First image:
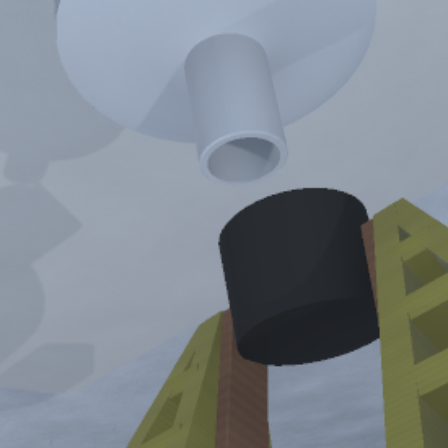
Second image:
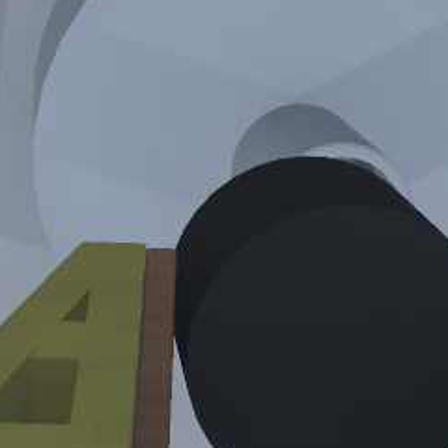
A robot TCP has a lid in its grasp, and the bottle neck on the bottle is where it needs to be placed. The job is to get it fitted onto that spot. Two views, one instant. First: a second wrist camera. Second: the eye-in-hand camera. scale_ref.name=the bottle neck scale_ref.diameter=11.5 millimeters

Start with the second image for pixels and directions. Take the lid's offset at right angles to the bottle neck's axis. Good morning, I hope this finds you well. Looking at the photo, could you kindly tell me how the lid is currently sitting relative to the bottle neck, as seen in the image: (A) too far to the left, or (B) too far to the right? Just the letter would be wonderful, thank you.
A
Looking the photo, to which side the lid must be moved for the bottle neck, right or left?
Right
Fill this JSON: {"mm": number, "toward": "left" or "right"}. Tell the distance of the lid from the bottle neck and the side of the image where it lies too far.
{"mm": 5.4, "toward": "left"}
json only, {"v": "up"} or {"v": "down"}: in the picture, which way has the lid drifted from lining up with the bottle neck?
{"v": "down"}
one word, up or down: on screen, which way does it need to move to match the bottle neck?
up
